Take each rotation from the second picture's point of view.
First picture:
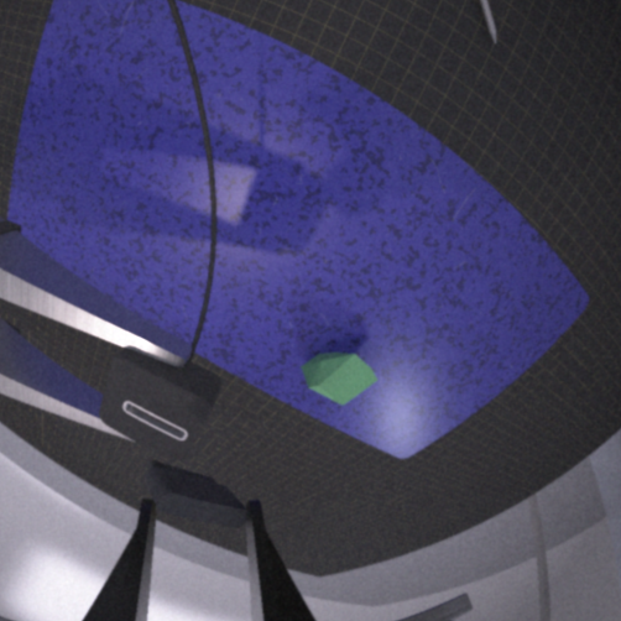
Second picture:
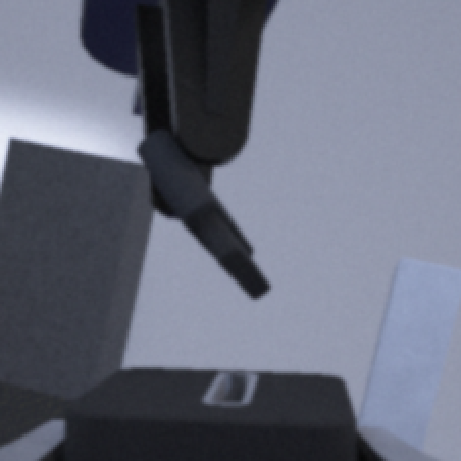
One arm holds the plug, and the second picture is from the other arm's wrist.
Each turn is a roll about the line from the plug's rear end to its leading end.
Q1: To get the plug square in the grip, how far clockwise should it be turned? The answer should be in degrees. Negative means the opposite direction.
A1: 25
